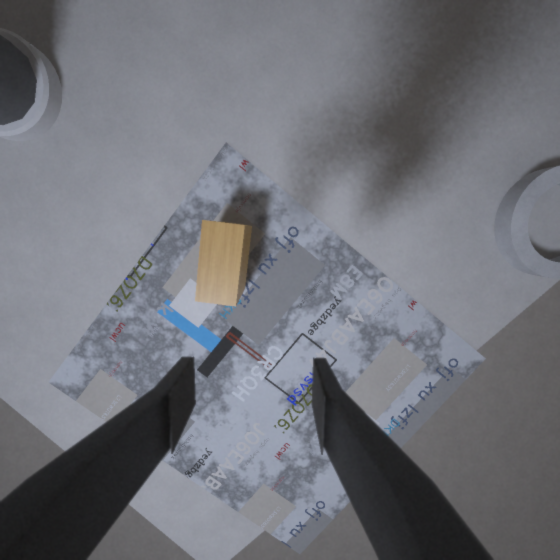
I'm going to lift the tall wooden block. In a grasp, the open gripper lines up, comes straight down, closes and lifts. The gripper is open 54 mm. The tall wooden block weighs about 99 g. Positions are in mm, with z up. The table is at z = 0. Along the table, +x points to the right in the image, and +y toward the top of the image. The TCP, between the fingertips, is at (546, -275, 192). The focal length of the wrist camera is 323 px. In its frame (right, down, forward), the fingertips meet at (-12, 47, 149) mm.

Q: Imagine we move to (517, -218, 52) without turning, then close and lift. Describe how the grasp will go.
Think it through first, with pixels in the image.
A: Open fingertips: (199, 242) and (262, 243)
Their height above the table: 52 mm
Way in: clear.
The fingers overlap it by 23 mm from their tips.
Width at the pads: 36 mm
Once gripped, the pads press on it head-on.
Weight: about 99 g
Center of mass: (226, 259), 16 mm horizontally from the middle of where it's gripped
The pads can hold that.
Answer: It's held firmly, and lifts cleanly.

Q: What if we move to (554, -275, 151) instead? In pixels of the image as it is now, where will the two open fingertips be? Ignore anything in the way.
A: (226, 347) and (317, 348)

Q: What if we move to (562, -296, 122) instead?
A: (245, 362) and (323, 362)

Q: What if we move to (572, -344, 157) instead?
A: (257, 460) and (346, 460)

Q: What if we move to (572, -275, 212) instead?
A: (247, 403) and (381, 404)

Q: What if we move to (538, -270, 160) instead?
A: (194, 345) and (291, 346)

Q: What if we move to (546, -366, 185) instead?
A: (205, 536) and (308, 536)

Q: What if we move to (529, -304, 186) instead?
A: (165, 430) and (275, 430)

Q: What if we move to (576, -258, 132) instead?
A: (264, 312) and (348, 313)
